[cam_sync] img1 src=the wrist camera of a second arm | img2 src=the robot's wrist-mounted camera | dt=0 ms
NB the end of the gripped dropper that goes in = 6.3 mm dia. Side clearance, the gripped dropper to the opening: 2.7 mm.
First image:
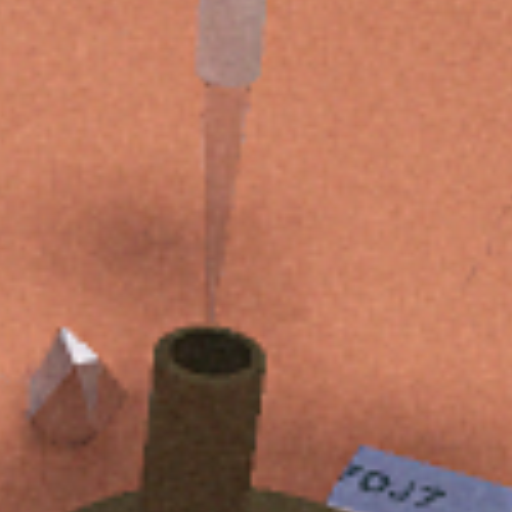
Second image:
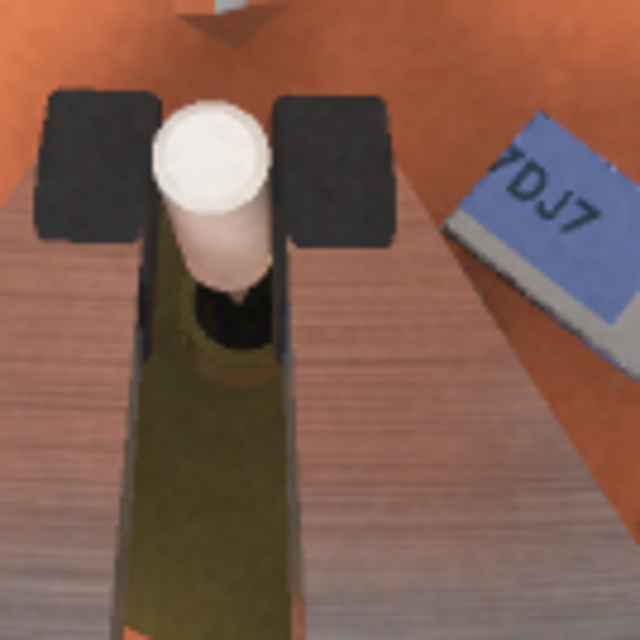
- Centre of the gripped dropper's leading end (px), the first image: (210, 320)
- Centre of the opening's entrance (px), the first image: (210, 353)
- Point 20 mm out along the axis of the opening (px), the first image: (225, 224)
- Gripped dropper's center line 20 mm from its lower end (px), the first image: (219, 187)
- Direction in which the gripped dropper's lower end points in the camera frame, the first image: [-0.02, 0.78, 0.63]
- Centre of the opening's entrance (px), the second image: (243, 302)
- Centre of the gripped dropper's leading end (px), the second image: (238, 297)
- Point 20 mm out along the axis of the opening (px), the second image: (245, 281)
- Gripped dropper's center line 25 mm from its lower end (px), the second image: (232, 264)
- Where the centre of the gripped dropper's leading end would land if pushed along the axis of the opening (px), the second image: (238, 302)
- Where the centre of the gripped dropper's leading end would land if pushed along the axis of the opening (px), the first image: (206, 353)

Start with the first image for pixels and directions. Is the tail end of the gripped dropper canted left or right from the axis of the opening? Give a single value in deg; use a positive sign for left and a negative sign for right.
+2

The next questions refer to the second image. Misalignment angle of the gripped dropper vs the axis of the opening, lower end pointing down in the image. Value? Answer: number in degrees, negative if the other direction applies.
+1

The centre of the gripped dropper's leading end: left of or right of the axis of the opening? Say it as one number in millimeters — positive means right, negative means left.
-0.7
